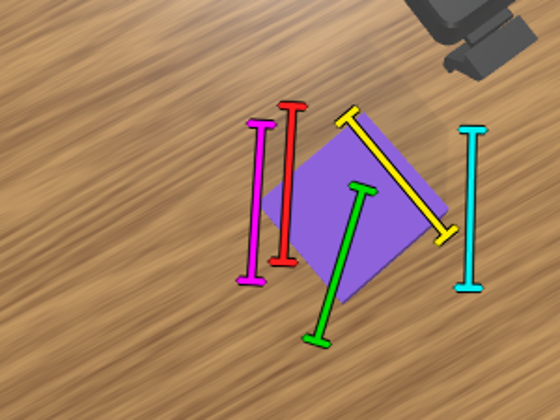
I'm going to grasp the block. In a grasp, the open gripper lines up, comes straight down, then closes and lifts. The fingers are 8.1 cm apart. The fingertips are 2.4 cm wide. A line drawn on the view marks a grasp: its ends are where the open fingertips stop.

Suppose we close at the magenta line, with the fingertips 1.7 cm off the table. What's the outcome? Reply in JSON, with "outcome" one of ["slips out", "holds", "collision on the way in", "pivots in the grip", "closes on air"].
{"outcome": "slips out"}
